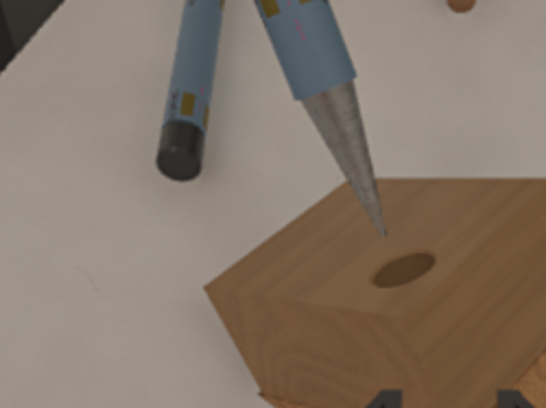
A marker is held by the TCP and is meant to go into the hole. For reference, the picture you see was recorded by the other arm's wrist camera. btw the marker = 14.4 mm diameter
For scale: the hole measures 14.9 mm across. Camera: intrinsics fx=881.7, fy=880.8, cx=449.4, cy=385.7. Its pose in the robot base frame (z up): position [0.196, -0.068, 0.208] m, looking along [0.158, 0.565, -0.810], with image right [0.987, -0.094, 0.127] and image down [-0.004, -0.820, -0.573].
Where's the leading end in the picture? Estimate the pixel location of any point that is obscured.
(384, 236)
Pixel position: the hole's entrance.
(403, 267)
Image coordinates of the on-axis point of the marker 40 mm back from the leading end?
(315, 60)
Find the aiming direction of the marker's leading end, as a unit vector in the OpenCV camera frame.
[0.34, 0.86, 0.38]
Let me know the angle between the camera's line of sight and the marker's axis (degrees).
78 deg
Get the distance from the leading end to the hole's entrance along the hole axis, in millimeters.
6 mm
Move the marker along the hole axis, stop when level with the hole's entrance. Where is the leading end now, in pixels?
(393, 258)
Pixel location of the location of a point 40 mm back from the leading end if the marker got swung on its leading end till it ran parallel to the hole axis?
(313, 64)
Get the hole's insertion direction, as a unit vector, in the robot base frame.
[0.40, -0.36, -0.85]
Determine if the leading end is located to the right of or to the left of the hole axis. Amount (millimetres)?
Left, 1 mm
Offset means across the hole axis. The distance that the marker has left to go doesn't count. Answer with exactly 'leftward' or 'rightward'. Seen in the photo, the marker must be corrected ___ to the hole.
rightward
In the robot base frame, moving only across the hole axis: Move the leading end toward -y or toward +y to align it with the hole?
-y
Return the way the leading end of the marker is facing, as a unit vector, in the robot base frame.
[0.39, -0.52, -0.76]
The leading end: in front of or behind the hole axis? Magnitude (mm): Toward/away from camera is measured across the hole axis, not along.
Behind, 7 mm
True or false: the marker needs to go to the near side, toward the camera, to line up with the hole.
True
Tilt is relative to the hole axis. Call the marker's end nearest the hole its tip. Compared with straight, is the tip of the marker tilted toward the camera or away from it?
The tip is tilted 11° toward the camera.
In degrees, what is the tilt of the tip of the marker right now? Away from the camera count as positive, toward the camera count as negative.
-11°
